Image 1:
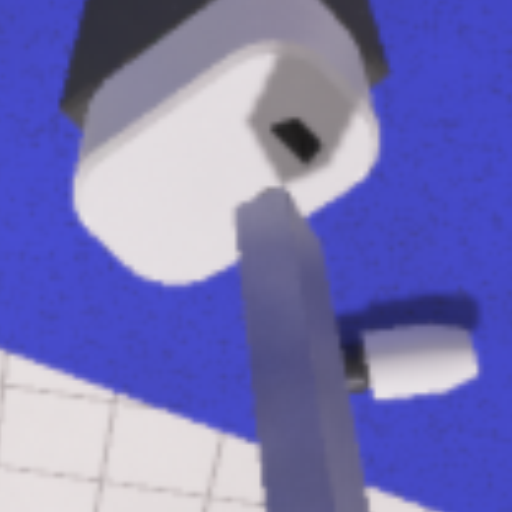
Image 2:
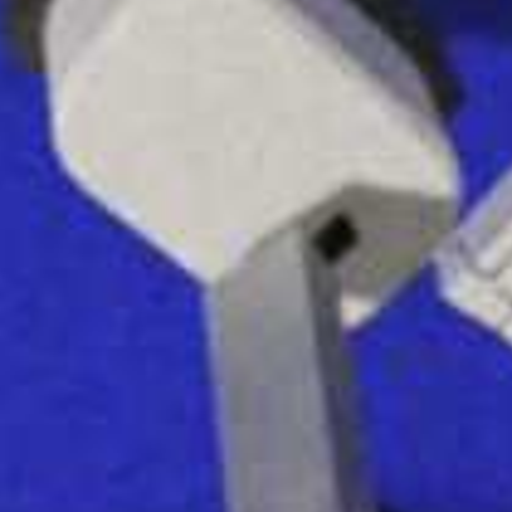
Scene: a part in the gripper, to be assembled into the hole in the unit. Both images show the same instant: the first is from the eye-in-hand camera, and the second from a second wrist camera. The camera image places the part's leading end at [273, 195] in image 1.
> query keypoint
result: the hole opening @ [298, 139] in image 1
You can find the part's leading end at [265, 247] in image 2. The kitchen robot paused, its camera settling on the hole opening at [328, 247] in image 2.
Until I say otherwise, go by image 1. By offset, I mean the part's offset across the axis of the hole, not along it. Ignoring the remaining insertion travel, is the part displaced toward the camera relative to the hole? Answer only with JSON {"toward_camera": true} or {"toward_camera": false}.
{"toward_camera": false}
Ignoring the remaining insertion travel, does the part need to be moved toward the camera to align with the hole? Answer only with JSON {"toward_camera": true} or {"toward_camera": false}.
{"toward_camera": true}
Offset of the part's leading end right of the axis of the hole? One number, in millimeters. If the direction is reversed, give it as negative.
-3.3
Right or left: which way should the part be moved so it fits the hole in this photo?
right
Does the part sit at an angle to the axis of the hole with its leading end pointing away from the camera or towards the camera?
towards
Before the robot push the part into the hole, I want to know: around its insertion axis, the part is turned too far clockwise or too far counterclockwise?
Too far clockwise
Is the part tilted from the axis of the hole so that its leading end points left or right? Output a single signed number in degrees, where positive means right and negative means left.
-2.1
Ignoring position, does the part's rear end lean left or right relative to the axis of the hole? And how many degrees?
2.1° right
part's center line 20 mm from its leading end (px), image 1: [293, 334]
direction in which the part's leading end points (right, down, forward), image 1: [0.01, -0.48, 0.88]
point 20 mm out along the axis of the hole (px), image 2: [366, 376]
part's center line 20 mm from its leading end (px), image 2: [284, 391]
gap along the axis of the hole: 2.9 mm
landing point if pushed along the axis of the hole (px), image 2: [261, 230]
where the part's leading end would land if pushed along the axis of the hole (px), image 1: [272, 180]
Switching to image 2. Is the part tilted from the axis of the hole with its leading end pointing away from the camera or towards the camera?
towards
